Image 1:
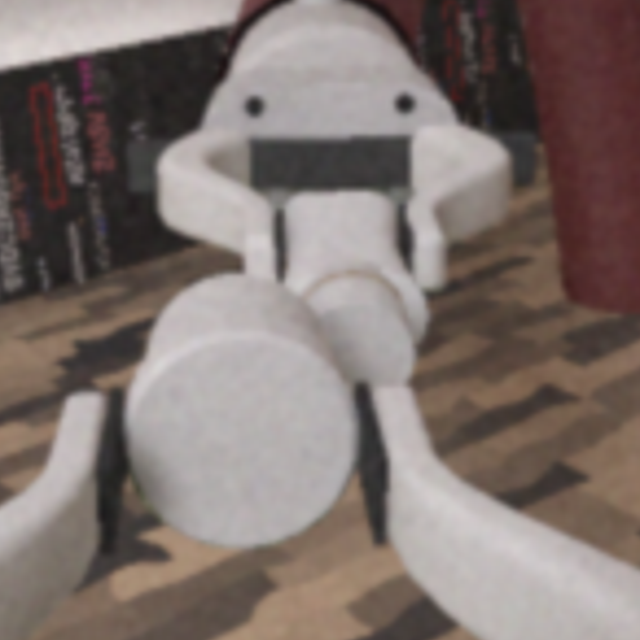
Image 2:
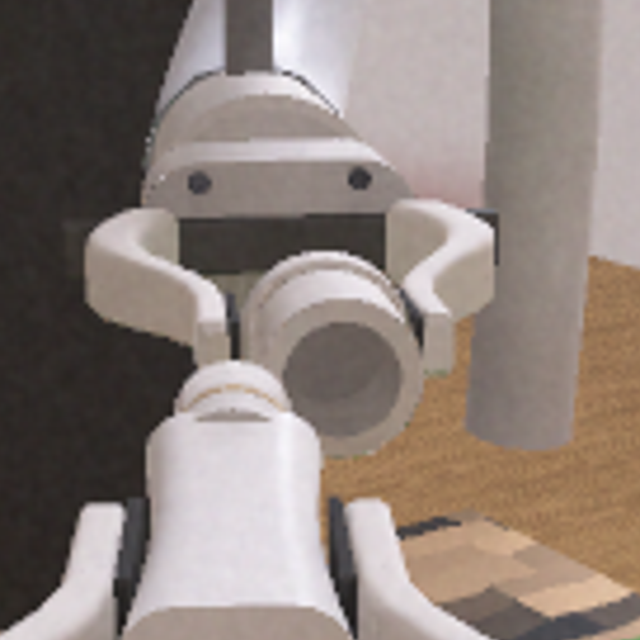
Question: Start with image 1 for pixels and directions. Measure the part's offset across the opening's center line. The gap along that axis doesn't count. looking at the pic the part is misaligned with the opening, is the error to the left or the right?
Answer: to the right

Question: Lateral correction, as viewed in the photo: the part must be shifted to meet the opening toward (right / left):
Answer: Left

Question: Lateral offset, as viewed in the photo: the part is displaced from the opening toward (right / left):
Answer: Right

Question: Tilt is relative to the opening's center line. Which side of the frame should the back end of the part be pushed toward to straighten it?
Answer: Left

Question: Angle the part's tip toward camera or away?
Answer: away

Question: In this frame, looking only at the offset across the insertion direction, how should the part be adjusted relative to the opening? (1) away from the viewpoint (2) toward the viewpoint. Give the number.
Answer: 2

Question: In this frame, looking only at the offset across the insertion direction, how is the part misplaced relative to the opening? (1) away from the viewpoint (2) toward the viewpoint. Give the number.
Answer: 1
